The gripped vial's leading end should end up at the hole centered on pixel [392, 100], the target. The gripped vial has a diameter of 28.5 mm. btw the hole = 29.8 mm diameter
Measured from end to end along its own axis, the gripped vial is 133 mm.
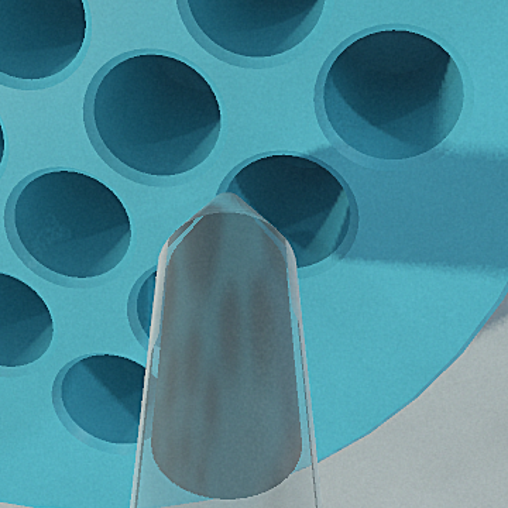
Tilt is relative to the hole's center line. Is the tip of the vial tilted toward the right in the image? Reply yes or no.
no

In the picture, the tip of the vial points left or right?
left

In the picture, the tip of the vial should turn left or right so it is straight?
right

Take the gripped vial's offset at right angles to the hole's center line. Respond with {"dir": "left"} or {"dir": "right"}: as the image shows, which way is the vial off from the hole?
{"dir": "left"}

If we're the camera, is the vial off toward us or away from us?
away from us

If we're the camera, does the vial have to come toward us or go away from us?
toward us

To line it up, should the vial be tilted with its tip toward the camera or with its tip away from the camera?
Tilt it 3° with its tip away from the camera.

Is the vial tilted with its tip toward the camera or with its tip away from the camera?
It's tilted 3° with its tip toward the camera.

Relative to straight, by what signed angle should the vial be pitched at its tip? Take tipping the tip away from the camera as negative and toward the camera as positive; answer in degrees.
-3°
